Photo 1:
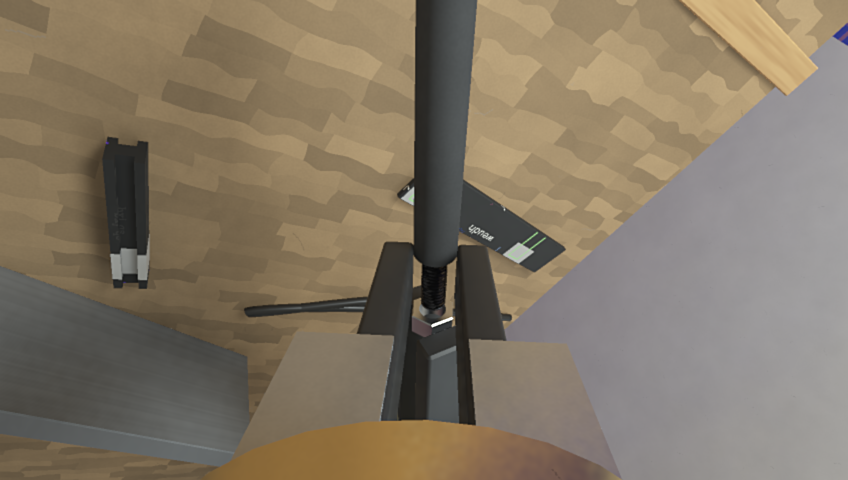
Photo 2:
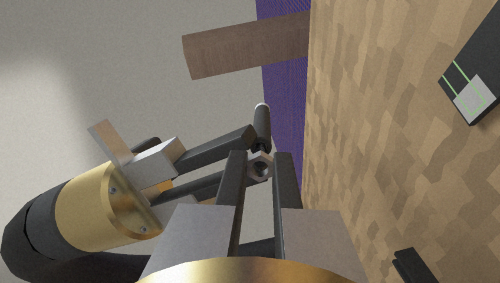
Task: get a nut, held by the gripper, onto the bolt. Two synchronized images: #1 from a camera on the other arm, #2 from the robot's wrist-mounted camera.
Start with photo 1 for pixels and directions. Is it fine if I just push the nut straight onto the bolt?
Yes. It's lined up and straight, so slide it straight on.
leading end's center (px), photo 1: [432, 308]
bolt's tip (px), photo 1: [433, 302]
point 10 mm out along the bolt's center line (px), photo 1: [432, 324]
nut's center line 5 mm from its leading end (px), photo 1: [432, 319]
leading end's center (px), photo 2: [260, 163]
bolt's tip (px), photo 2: [260, 161]
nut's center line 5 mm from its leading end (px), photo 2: [260, 167]
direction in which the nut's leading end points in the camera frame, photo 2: [0.03, -0.35, 0.93]
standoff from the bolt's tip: 3 mm
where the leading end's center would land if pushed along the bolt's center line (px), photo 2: [260, 161]
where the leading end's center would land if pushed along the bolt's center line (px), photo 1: [433, 302]

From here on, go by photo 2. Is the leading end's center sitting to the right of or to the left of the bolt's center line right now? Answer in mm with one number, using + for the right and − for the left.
0

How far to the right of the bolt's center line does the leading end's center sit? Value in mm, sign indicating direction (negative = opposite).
0
